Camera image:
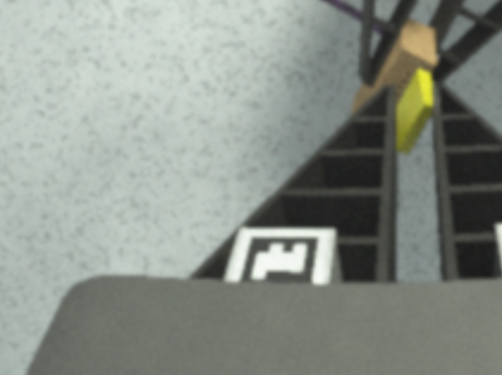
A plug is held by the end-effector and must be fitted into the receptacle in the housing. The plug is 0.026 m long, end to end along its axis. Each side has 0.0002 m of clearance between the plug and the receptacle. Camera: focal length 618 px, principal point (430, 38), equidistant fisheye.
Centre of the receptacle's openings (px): (398, 91)
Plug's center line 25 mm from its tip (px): (416, 128)
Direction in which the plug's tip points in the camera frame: [-0.10, -0.40, 0.91]
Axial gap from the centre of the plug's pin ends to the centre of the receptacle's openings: 2.4 mm
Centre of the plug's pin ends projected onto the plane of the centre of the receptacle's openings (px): (409, 79)
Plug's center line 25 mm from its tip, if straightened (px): (409, 131)
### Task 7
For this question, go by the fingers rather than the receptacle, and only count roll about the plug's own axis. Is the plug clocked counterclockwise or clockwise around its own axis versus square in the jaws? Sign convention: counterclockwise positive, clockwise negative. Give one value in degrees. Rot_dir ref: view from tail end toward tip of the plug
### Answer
-28
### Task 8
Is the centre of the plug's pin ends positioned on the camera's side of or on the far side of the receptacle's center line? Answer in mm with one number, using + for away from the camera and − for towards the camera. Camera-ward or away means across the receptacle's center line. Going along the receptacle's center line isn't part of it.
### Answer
-4.3
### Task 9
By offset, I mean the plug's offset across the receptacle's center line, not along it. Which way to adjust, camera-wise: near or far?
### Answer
Far.
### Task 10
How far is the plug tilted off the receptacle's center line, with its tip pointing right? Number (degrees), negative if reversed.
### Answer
-4
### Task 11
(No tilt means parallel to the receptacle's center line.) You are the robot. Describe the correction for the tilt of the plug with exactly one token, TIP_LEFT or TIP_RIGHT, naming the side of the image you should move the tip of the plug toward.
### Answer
TIP_RIGHT
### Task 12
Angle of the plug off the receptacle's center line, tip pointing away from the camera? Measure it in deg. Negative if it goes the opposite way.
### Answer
2
